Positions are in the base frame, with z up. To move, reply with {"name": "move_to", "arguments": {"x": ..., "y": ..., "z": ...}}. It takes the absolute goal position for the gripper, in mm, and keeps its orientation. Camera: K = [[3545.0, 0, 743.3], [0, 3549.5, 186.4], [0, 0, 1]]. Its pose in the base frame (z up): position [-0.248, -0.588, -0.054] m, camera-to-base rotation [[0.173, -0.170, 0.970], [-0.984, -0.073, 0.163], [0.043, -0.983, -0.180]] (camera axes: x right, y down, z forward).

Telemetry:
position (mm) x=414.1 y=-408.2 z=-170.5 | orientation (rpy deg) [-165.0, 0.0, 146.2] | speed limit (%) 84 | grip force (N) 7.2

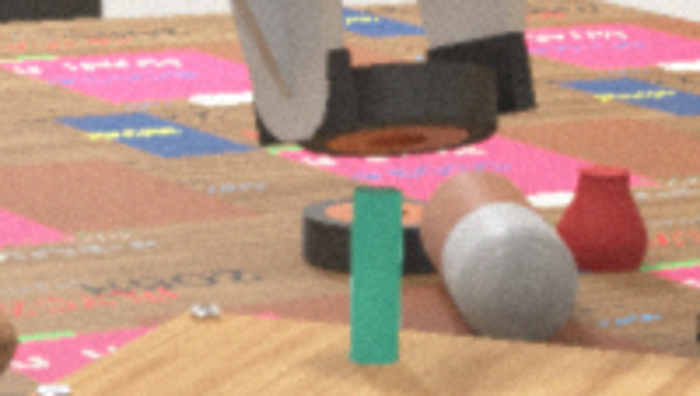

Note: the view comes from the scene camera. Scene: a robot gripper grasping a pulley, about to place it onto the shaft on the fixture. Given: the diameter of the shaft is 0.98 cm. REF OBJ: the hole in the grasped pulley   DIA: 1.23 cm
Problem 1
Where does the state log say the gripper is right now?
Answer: x=414.1 y=-408.2 z=-170.5
